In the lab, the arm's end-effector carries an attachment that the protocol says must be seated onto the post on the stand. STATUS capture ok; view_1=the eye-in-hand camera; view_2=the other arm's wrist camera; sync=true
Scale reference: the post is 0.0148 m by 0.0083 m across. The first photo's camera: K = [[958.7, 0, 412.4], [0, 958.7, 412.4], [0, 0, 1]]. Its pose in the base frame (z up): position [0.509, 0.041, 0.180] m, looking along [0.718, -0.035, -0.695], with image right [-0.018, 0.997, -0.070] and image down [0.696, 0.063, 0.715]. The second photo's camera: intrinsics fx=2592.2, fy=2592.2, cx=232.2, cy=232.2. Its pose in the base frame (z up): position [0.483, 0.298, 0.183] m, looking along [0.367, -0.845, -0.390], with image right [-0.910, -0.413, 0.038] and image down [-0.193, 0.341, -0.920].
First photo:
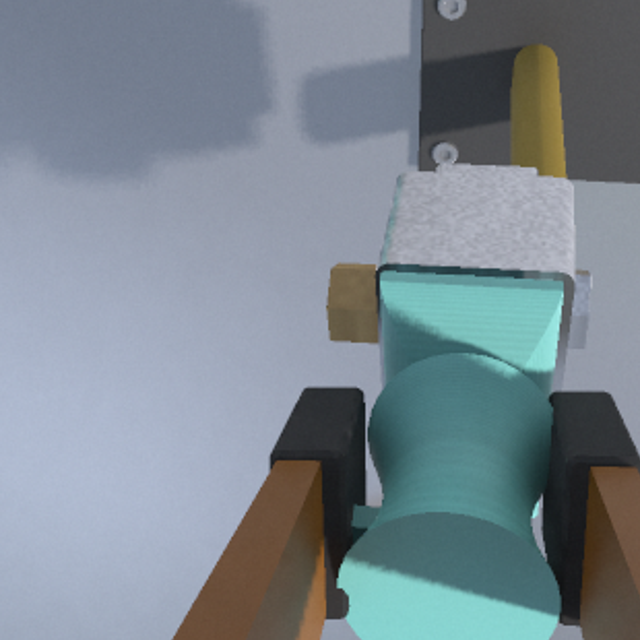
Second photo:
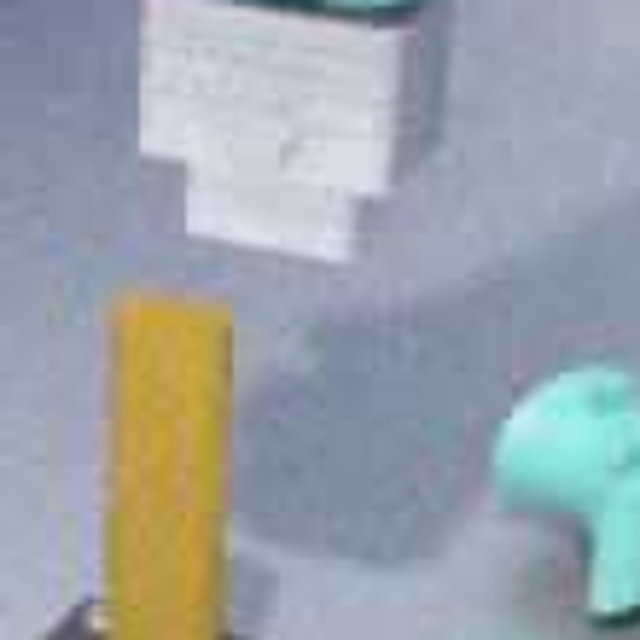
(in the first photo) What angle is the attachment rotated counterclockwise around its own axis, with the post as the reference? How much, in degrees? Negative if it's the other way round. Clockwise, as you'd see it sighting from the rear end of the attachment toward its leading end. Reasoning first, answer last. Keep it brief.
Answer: Across its leading end, its midline runs from (436, 225) to (534, 229)
Matched to the post, that would run from (436, 223) to (534, 231)
So it's rolled about 2° counterclockwise
Answer: 2

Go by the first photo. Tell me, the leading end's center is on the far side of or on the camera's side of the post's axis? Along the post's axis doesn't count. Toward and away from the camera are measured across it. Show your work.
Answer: The first photo: leading end at (485, 227), post at (540, 251)
The second photo: leading end at (286, 231), post at (172, 310)
Let g be the gap along the axis, d the offset away from the first photo's camera, and s the offset to the right in the first photo
s ≈ -8.0 mm
In the first photo it looks -3.8 mm out along the axis: 0.59 g + 0.81 d + 0.04 s = -3.8
In the second photo it looks 9.5 mm out along the axis: 0.91 g + 0.14 d - 0.39 s = 9.5
Solving: g = 8.6 mm, d = -10.6 mm
Answer: Camera's side

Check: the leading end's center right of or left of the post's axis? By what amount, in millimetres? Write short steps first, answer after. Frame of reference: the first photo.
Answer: Leading end at (485, 227), post at (540, 251)
Gap along the axis ≈ 8.6 mm
Pushed straight on, it lands at (486, 193)
Its miss has a component of 53.5 px left
Scale that way ≈ 6.73 px/mm
Offset = 53.5 / 6.73 = 7.9 mm
Answer: Left, 7.9 mm

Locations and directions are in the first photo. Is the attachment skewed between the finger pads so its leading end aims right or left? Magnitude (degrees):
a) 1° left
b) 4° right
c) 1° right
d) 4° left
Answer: b

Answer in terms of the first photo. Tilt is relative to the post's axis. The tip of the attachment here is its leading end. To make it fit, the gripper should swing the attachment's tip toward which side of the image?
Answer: Left

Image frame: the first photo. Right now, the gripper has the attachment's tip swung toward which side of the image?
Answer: Right
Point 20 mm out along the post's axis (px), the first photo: (543, 338)
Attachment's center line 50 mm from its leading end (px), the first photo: (457, 506)
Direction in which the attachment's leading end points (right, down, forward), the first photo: [0.11, -0.71, 0.69]
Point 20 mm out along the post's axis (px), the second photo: (177, 147)
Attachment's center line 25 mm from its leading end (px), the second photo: (299, 21)
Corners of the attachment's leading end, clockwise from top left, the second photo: (182, 234), (227, 198), (387, 228), (348, 266)
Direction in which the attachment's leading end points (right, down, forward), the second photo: [-0.05, 0.93, 0.36]
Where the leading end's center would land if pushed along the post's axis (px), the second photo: (282, 299)
